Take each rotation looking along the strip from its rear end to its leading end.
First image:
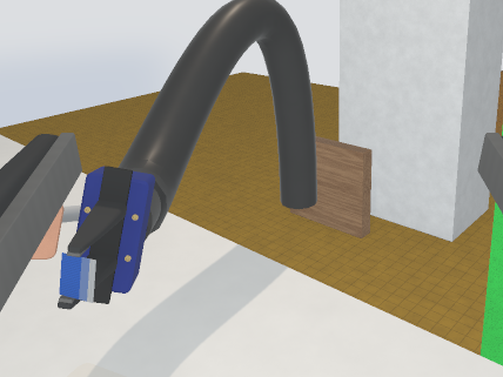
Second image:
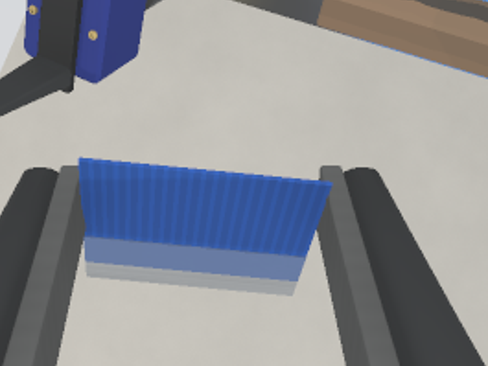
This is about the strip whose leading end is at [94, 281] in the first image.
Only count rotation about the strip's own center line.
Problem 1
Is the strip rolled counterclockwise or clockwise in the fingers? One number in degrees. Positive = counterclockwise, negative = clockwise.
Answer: -4
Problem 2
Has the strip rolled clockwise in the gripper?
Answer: Yes
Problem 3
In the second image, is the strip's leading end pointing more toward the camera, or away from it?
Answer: Away
